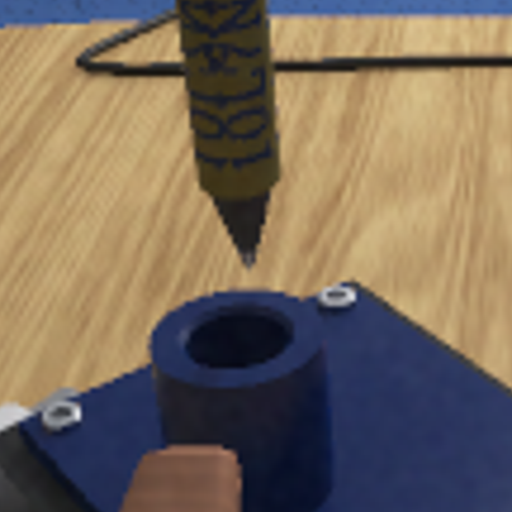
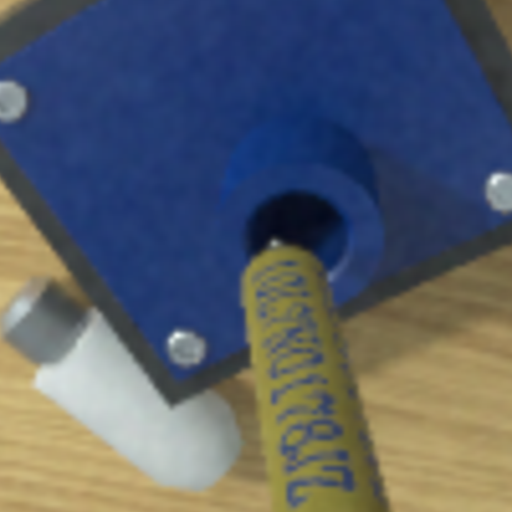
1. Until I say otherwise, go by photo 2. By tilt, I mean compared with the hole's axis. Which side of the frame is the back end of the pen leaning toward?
Right

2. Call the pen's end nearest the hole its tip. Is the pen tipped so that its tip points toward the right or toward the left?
Its tip points toward the left.

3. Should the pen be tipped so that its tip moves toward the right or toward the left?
Its tip should move toward the right.

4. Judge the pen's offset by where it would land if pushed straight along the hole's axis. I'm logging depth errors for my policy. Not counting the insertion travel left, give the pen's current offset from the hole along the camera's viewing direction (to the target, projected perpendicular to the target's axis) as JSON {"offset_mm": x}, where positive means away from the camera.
{"offset_mm": -3}

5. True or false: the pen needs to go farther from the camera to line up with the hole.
True

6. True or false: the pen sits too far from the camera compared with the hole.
False

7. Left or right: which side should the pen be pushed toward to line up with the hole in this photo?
right

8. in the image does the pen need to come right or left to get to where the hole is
right

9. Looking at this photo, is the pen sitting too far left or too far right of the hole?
It's sitting too far left.
